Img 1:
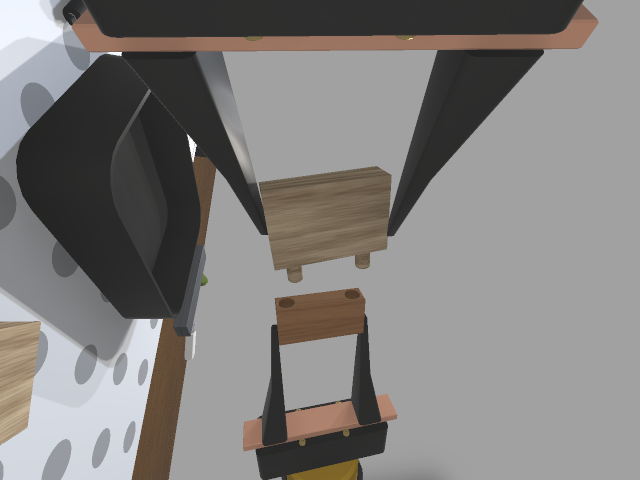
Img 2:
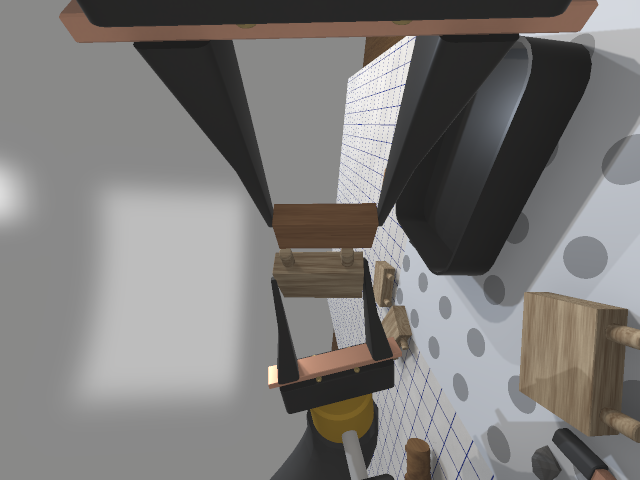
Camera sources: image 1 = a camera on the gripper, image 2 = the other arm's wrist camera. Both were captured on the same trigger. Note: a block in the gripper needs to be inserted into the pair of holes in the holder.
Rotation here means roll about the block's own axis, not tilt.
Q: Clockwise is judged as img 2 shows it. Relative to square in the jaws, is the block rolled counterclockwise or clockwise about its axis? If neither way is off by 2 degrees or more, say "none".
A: clockwise
